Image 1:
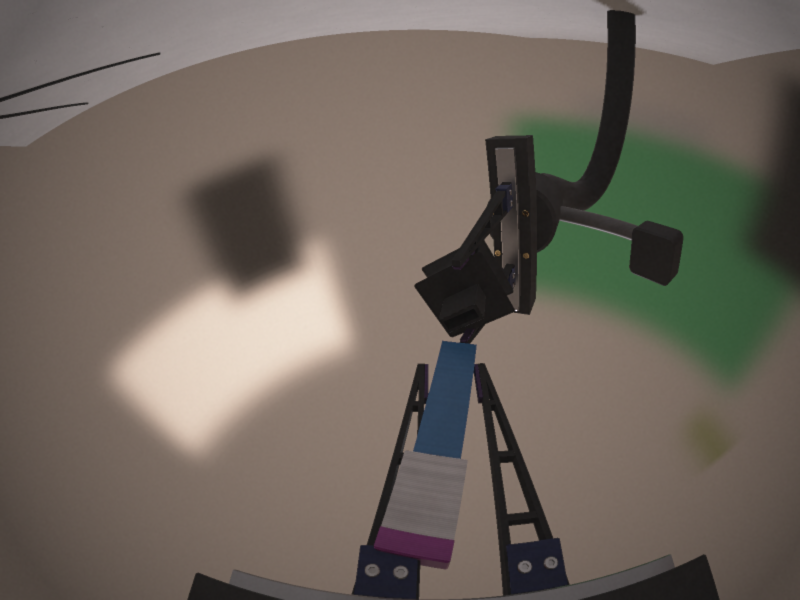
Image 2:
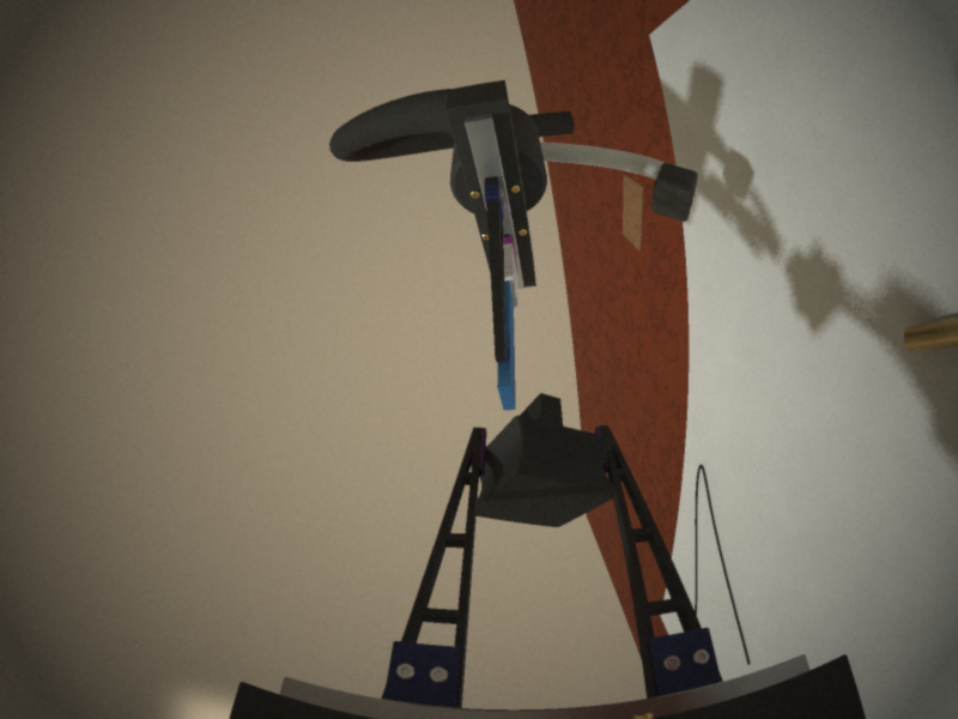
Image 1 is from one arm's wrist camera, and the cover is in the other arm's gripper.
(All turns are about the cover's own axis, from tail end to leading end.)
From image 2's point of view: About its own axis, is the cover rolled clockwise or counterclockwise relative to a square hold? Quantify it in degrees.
26° clockwise
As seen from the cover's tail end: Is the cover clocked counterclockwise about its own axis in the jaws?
no
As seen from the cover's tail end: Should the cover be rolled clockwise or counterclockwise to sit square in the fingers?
counterclockwise
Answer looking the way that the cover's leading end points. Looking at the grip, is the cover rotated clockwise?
yes
